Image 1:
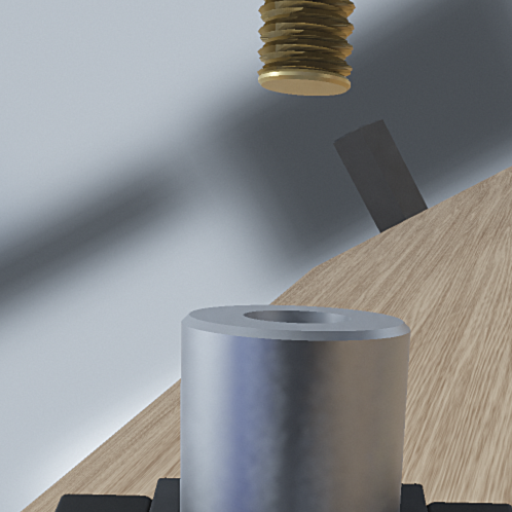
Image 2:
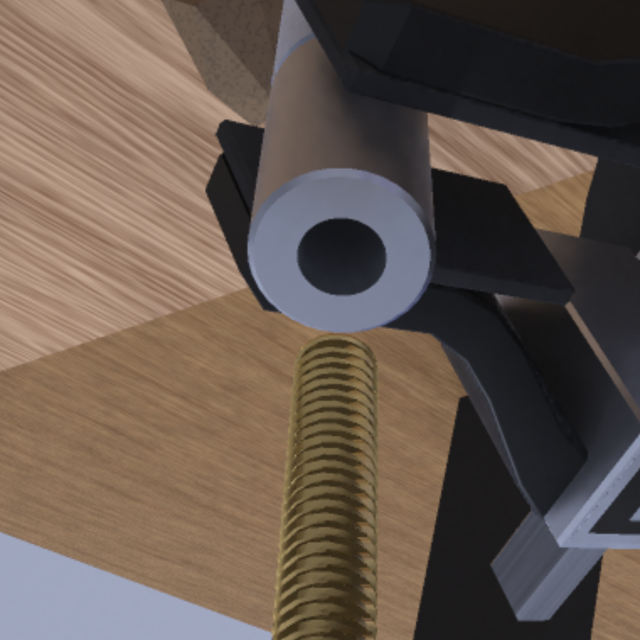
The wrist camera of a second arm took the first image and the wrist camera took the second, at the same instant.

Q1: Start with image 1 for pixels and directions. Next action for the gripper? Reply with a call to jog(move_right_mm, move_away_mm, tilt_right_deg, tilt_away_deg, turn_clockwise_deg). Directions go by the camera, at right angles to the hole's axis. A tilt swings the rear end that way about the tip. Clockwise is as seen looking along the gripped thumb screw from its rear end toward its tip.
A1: jog(0.0, -0.1, 0, 0, 0)
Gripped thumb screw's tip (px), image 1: (304, 87)
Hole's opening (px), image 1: (297, 316)
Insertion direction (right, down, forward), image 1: [-0.05, 0.98, 0.18]
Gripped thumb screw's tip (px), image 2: (336, 365)
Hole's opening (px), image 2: (341, 257)
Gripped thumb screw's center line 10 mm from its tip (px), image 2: (331, 477)
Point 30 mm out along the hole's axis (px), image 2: (328, 588)
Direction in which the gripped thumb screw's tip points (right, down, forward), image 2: [-0.02, -0.68, 0.74]
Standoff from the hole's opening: 12 mm
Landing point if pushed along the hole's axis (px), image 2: (340, 258)
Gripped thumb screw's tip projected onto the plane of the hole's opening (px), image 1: (296, 316)
